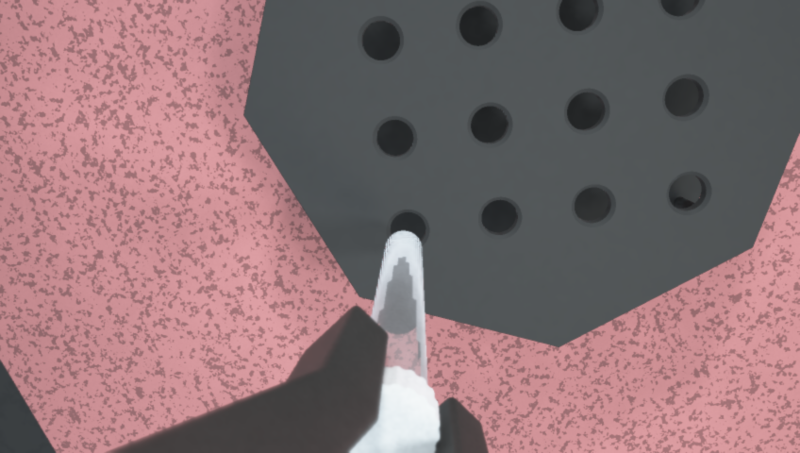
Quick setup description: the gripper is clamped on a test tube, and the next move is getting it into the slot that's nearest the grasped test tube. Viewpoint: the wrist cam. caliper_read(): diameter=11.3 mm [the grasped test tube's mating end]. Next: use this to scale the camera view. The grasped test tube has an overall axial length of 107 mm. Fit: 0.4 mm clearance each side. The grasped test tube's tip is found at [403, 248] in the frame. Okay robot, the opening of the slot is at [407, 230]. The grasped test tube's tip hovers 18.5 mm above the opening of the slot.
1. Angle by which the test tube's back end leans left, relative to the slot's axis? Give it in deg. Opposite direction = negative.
-0.1
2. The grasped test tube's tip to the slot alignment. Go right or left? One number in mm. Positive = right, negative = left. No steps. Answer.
+1.1
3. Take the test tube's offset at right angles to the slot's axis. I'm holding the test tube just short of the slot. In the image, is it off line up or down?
down
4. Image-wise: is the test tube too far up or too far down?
Too far down
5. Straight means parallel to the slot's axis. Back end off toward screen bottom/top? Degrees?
Toward screen top, 2.0°
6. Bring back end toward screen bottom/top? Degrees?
Toward screen bottom, 2.0°
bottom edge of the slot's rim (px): [407, 247]
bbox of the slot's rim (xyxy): [389, 212, 426, 247]
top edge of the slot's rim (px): [408, 212]
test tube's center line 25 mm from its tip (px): [401, 270]
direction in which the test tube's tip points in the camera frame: [0.02, -0.20, 0.98]
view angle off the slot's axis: 14.1°
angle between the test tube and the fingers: 2.0°
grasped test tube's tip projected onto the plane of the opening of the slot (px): [404, 233]
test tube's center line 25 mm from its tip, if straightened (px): [401, 273]
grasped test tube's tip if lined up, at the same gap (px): [407, 245]
